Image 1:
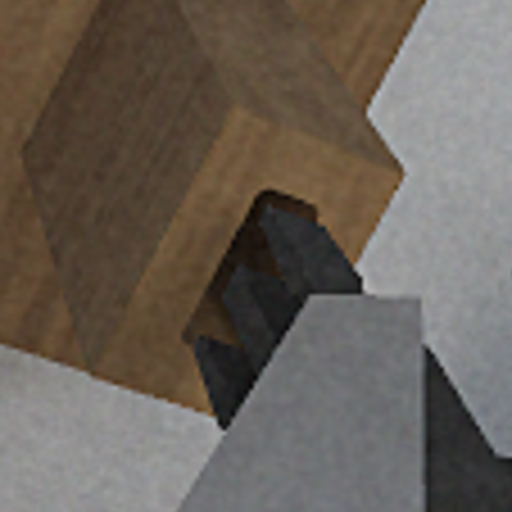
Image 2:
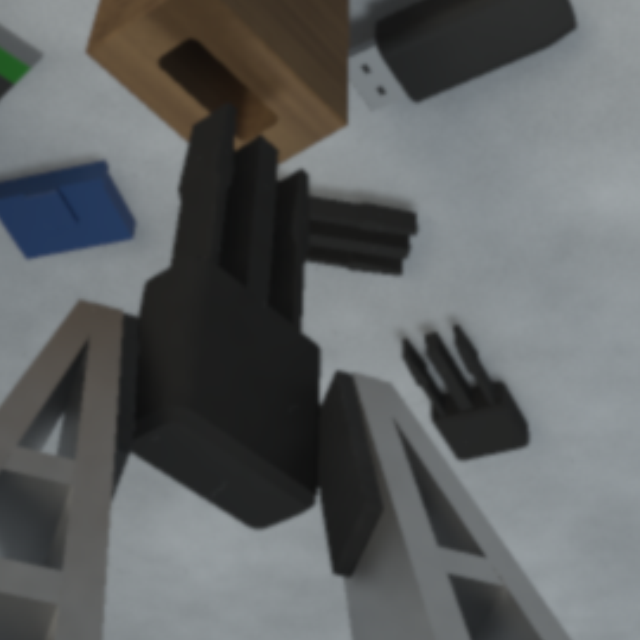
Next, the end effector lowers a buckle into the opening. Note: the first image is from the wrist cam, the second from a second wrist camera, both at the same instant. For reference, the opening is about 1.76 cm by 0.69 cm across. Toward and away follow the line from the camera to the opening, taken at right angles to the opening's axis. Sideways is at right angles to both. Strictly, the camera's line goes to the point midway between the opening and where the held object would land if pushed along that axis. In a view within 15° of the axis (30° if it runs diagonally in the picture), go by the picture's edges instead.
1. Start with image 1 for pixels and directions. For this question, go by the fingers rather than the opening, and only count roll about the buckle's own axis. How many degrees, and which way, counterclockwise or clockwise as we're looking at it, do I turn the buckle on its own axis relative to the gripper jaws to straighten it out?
28.9 degrees counterclockwise

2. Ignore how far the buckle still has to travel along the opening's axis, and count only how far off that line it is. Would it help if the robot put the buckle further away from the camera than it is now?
Yes
